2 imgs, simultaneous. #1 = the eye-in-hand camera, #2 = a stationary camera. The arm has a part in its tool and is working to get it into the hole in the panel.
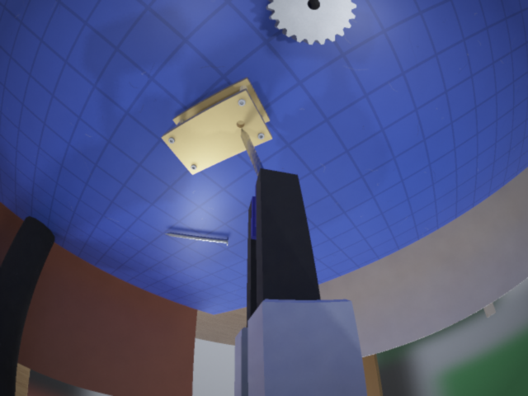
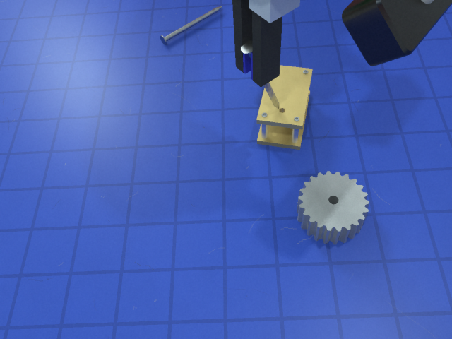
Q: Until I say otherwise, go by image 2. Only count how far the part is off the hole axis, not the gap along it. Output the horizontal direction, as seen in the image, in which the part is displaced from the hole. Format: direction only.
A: left

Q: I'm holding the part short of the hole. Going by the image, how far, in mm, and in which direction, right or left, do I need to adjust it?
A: 2.9 mm, right

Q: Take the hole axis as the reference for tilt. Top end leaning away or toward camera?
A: toward

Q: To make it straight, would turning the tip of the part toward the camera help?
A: Yes

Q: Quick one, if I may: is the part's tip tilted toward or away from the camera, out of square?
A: Away

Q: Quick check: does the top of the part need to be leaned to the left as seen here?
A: No.

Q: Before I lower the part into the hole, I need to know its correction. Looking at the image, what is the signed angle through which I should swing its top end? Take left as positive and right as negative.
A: -16°

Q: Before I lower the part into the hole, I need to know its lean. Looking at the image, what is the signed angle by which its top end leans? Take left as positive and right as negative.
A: 16°

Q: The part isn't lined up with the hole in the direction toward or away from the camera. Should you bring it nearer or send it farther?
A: Nearer

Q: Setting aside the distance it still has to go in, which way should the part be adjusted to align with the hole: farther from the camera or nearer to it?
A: Nearer
